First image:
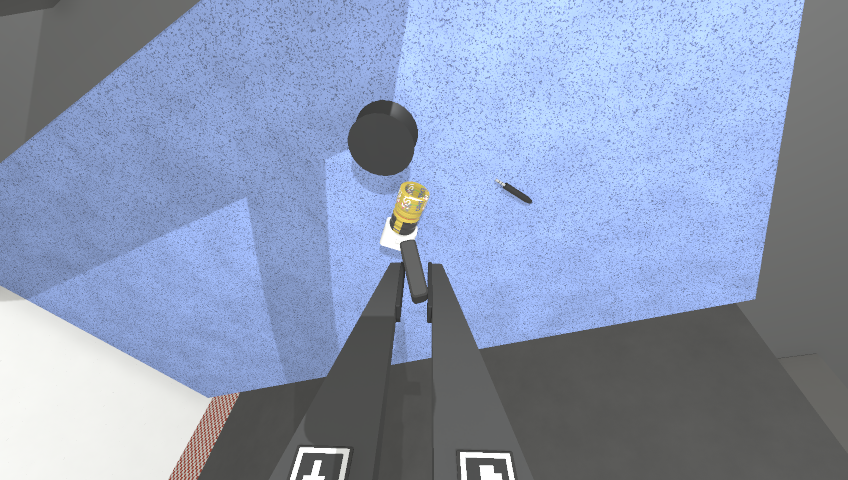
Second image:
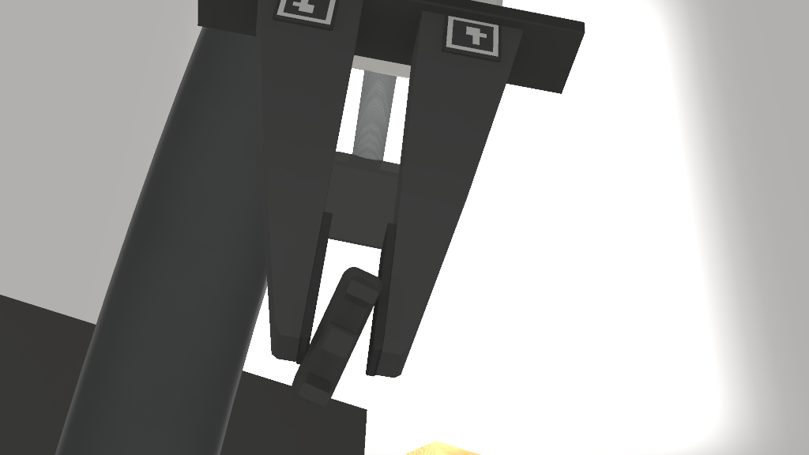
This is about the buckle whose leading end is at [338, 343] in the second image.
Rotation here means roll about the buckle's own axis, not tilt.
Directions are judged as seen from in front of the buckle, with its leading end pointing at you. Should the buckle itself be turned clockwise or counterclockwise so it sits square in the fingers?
counterclockwise

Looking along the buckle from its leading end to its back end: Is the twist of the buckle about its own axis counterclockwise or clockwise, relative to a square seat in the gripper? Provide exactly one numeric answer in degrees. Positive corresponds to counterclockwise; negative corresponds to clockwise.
-15

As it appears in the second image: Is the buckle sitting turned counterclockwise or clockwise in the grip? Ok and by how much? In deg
clockwise, 15°

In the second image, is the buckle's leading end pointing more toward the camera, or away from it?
toward

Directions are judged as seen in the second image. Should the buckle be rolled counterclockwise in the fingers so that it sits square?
yes
